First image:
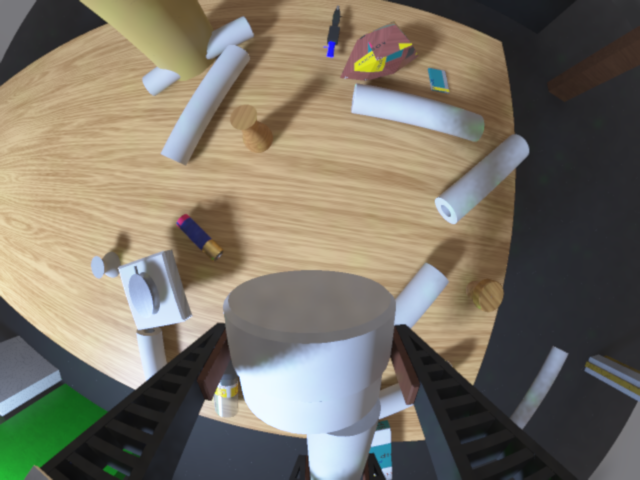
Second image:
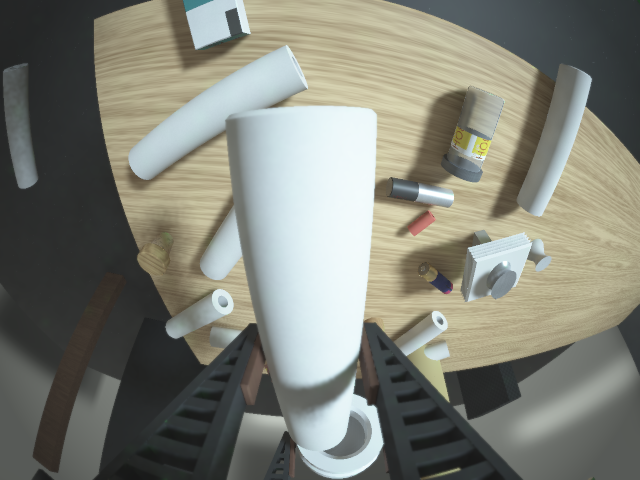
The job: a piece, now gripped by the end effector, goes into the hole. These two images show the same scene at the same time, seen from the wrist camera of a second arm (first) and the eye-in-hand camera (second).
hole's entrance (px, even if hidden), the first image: (311, 382)
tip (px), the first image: (343, 405)
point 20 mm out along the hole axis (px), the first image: (312, 419)
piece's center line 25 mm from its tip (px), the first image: (339, 437)
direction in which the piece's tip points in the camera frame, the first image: [0.00, -0.96, -0.28]
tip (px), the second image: (317, 424)
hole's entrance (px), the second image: (340, 430)
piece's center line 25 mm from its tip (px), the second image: (315, 402)
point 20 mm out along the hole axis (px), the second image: (342, 420)
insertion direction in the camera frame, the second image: [0.01, 0.84, 0.55]
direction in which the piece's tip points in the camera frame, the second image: [0.02, 0.90, 0.45]
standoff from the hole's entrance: 12.5 mm
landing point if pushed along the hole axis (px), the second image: (318, 430)
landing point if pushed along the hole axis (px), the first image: (344, 381)
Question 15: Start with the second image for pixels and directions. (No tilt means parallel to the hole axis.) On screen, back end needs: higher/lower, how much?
Lower, 7°
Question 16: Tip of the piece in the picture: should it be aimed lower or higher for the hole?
higher
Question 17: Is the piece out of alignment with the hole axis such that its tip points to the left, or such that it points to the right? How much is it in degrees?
0 deg
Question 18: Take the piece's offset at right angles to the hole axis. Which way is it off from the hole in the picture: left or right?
Left
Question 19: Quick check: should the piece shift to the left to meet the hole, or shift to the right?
It should shift to the right.
